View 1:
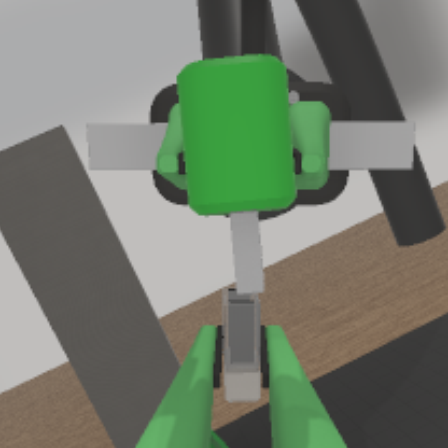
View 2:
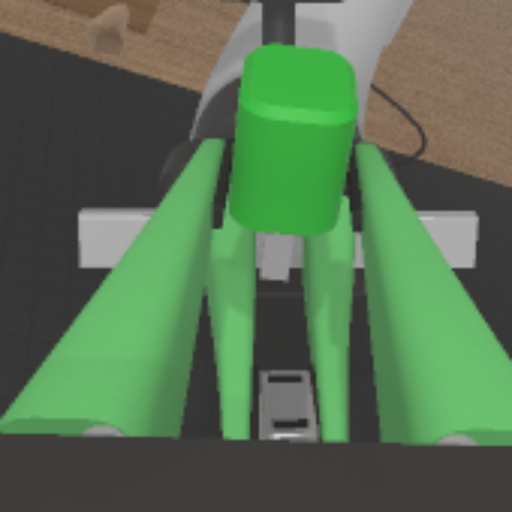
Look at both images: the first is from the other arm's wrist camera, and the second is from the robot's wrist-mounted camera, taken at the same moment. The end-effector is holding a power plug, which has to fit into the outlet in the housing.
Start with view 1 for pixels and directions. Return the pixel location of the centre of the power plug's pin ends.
(251, 290)

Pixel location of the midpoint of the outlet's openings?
(240, 295)

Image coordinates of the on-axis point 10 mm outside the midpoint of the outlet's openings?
(240, 262)

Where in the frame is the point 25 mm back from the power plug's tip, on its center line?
(242, 185)

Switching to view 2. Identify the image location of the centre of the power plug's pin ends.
(274, 259)

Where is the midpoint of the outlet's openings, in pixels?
(287, 400)

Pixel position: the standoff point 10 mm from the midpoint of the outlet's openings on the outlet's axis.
(289, 360)

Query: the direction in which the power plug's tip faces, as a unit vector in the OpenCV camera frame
[-0.12, 0.87, 0.49]

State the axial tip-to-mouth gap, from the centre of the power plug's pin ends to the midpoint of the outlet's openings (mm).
11

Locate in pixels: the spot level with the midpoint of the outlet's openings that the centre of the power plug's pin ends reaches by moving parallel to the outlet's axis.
(273, 298)

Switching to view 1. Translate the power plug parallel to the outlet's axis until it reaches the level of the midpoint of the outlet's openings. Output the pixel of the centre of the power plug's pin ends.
(251, 333)

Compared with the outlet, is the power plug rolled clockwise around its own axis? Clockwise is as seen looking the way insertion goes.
yes

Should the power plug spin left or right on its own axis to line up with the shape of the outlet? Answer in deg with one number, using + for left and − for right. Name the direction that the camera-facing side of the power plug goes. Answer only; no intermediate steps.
-5

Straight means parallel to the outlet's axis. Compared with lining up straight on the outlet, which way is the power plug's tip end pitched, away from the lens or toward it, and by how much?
Toward the lens, 10°

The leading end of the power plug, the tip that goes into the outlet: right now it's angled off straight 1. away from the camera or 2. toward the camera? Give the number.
2

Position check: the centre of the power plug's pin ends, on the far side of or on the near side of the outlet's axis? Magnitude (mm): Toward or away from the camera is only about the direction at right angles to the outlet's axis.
34 mm to the near side

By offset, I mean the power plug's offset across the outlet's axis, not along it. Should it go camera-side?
No.

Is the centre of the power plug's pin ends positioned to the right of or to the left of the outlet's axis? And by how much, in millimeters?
3 mm right

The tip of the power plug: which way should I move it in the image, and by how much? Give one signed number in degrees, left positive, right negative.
5°

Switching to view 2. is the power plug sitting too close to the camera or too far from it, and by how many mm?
too far from the camera, 34 mm
